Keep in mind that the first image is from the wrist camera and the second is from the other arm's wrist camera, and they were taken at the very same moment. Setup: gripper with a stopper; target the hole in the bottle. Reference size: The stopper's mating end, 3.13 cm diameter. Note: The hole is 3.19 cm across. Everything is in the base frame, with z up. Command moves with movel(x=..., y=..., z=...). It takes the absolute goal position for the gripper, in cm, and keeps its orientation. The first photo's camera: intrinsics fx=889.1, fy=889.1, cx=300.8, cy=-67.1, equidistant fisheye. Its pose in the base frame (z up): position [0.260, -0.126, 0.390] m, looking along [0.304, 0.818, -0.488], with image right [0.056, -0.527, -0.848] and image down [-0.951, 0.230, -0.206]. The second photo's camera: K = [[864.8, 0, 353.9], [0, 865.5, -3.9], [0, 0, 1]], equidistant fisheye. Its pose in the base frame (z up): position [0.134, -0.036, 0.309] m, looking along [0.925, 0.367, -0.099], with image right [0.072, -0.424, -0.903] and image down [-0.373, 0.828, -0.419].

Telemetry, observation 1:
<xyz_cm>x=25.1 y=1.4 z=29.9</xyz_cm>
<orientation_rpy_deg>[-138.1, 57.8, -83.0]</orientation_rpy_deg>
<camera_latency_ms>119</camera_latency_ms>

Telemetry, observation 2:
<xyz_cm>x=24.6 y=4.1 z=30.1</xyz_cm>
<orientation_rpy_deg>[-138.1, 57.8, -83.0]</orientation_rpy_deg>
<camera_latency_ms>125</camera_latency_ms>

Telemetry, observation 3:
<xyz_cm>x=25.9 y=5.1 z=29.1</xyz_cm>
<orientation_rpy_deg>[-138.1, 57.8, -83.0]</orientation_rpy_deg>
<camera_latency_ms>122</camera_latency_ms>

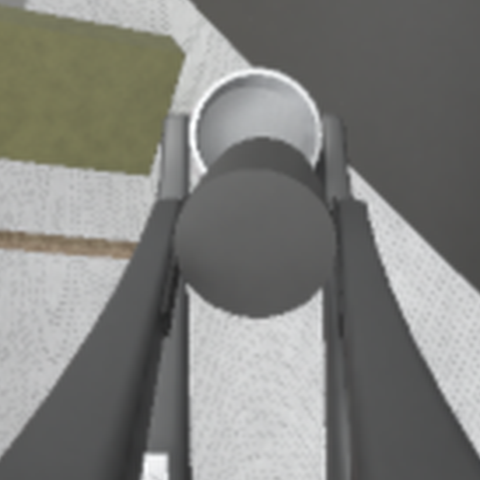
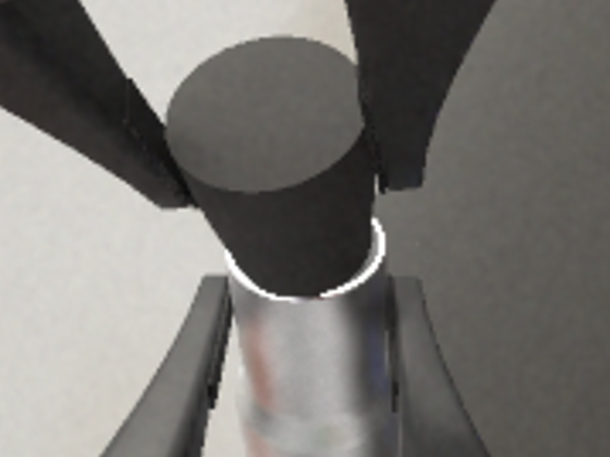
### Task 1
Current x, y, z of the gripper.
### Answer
x=25.9 y=5.1 z=29.1
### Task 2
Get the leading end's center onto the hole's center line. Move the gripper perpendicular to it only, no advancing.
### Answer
movel(x=27.3, y=5.1, z=29.3)
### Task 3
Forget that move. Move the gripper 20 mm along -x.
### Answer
movel(x=23.9, y=5.1, z=29.1)
